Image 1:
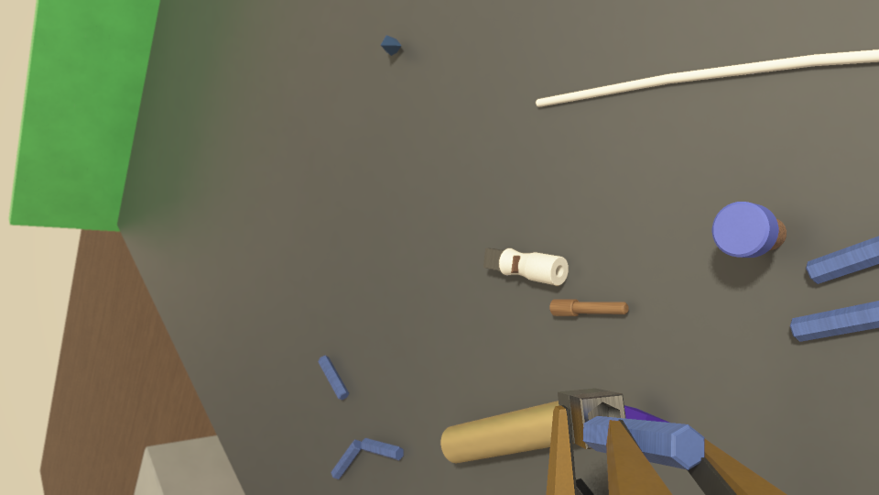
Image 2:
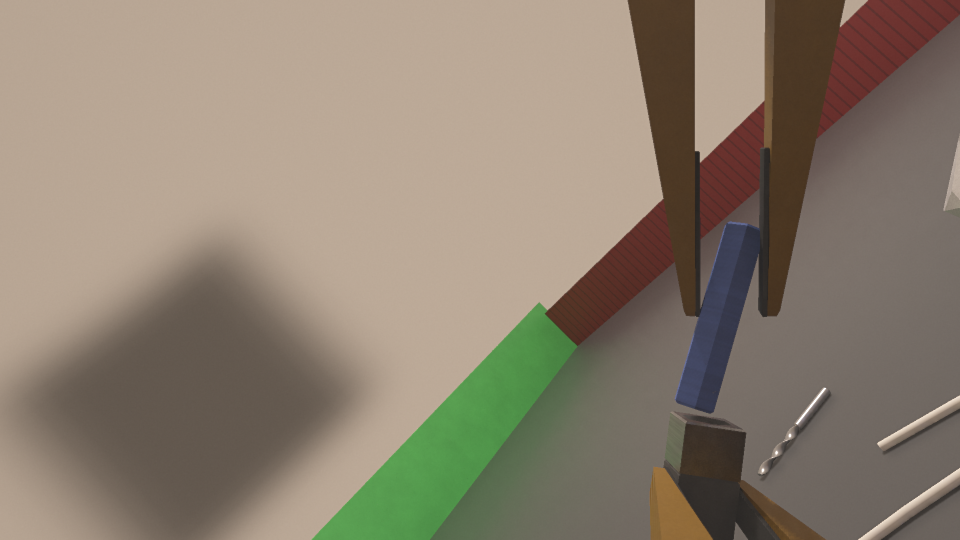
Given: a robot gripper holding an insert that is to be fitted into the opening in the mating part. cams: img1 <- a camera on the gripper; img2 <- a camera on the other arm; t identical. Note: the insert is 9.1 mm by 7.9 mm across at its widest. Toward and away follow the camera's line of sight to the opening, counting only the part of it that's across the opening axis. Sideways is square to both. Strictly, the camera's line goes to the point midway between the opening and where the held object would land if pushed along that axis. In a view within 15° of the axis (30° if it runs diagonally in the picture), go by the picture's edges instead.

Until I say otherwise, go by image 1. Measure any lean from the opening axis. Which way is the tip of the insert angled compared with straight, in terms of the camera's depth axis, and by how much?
Toward the camera, 7.5°
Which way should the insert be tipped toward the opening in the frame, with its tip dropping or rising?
rising
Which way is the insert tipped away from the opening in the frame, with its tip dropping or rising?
dropping
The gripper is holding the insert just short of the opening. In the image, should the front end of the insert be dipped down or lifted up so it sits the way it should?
up
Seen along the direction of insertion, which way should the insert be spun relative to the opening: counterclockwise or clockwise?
It should be spun counterclockwise.
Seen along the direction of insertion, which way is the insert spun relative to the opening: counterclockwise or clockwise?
It's spun clockwise.
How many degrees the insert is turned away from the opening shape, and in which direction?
11.5° clockwise
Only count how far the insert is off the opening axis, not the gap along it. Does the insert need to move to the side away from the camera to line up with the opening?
Yes
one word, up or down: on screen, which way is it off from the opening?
down
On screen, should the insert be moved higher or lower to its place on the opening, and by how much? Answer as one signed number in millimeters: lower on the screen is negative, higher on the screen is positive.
+3.9 mm
